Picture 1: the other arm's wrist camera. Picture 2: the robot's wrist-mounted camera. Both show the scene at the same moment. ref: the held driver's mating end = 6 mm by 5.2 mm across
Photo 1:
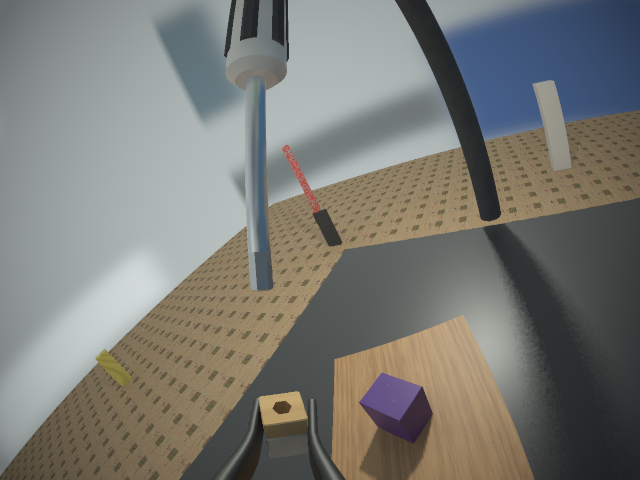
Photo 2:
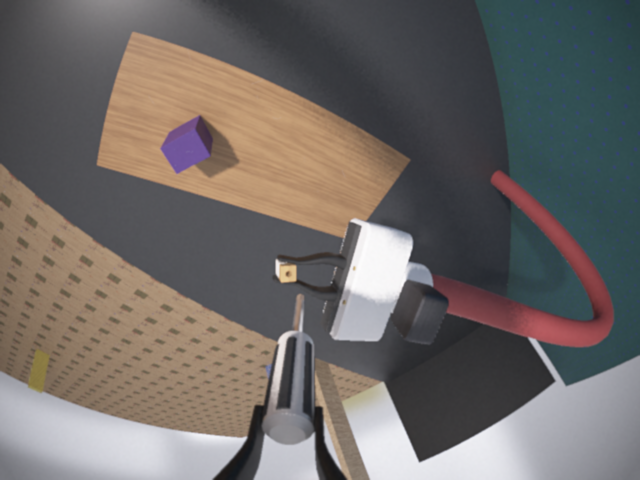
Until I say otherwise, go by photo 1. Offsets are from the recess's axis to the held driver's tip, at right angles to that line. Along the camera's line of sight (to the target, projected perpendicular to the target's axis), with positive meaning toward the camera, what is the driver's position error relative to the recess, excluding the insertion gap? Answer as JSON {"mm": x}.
{"mm": -2.0}

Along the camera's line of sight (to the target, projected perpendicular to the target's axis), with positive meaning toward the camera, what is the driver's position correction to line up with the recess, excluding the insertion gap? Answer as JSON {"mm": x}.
{"mm": 2.0}

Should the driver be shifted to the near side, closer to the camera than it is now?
Yes

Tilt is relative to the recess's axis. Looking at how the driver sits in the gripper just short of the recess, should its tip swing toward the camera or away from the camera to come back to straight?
Its tip should swing 18.7° away from the camera.

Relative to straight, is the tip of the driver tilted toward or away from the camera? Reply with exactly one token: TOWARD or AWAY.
TOWARD

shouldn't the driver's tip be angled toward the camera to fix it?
no

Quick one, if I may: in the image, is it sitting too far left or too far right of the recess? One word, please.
left
